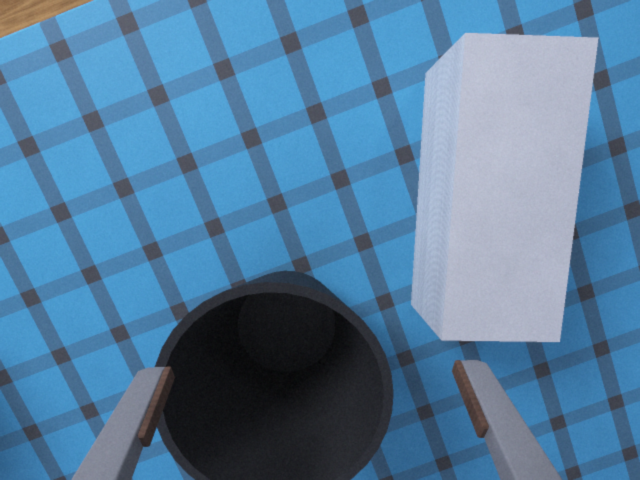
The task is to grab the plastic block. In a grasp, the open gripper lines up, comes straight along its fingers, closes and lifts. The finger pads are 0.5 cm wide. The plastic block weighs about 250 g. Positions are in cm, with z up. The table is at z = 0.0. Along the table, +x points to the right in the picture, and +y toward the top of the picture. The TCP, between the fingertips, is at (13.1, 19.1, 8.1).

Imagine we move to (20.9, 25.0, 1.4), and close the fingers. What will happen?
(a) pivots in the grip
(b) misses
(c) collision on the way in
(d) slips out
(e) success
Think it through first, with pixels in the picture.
Open fingertips: (383, 183) and (564, 181)
Their height above the table: 1.4 cm
Way in: clear.
The fingers overlap it by 3.7 cm from their tips.
Width at the pads: 5.0 cm
Once gripped, the pads press on it head-on.
Weight: about 250 g
Center of mass: (487, 196)
The pads can hold that.
Answer: e

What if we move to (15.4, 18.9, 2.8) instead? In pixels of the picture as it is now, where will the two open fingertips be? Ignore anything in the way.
(269, 317) and (458, 313)

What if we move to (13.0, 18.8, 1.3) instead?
(223, 309) and (398, 305)

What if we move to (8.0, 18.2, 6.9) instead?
(39, 381) and (294, 375)
